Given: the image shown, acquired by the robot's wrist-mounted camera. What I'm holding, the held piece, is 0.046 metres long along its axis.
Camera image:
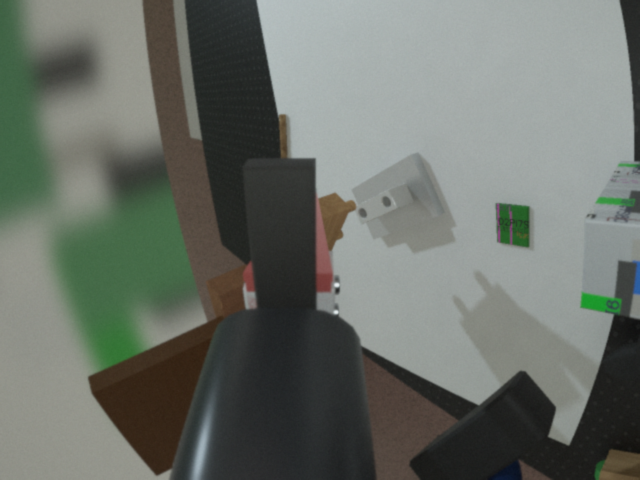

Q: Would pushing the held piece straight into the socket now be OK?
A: No. Roll the held piece 29° clockwise, as seen from its tail end. Then push it straight in.
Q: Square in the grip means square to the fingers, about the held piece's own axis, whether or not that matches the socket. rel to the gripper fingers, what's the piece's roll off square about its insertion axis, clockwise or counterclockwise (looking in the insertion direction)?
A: clockwise
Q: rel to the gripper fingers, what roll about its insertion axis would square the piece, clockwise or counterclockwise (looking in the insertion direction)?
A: counterclockwise
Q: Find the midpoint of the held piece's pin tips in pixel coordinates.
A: (346, 219)
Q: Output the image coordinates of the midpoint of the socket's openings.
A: (373, 208)
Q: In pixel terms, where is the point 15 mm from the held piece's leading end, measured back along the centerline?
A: (326, 228)
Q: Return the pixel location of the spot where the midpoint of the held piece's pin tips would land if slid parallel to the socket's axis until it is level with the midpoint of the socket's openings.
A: (373, 208)
